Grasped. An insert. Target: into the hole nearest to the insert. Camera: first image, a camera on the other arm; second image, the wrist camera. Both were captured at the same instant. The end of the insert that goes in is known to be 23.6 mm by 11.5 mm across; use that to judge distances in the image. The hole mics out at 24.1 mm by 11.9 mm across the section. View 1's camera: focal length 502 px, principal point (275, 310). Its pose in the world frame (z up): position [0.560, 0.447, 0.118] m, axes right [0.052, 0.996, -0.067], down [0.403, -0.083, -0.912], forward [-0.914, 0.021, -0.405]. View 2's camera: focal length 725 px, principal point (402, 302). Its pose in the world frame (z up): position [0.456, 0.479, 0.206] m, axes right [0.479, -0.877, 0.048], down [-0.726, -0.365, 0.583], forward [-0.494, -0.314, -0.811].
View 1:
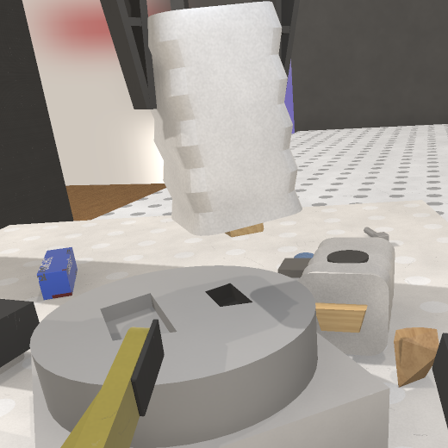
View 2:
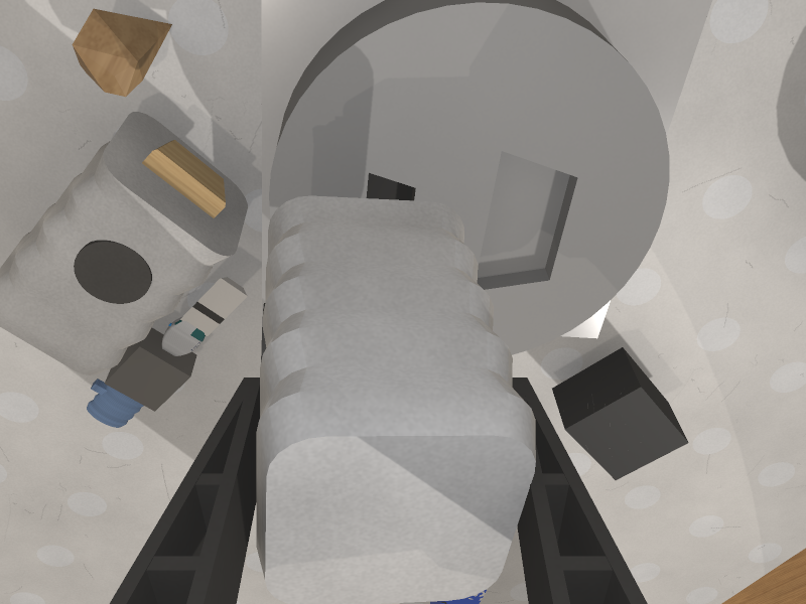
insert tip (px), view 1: (237, 228)
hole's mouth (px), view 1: (226, 295)
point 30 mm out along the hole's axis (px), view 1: (217, 218)
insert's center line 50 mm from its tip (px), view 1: (211, 81)
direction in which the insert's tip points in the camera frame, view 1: [0.13, 0.89, 0.43]
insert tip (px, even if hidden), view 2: (361, 270)
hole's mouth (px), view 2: (388, 218)
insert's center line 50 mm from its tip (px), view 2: (382, 435)
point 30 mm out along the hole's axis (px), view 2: (392, 285)
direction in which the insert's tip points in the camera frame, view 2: [-0.12, -0.59, 0.80]
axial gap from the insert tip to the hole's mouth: 25.1 mm
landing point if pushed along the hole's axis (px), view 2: (360, 215)
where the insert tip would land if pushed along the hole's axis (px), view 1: (243, 291)

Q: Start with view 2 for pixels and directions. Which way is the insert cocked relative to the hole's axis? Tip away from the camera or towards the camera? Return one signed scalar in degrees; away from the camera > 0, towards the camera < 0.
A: -1

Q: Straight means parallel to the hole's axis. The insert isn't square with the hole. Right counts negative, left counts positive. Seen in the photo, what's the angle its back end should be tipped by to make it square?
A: 4°

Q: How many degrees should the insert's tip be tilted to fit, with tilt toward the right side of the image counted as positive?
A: 4°

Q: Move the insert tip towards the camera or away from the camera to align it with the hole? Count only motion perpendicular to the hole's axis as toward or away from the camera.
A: away

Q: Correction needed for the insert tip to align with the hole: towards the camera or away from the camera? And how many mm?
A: away, 1.1 mm

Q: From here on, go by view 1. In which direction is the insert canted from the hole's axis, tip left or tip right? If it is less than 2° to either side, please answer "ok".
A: right

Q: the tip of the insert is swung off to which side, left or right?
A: right
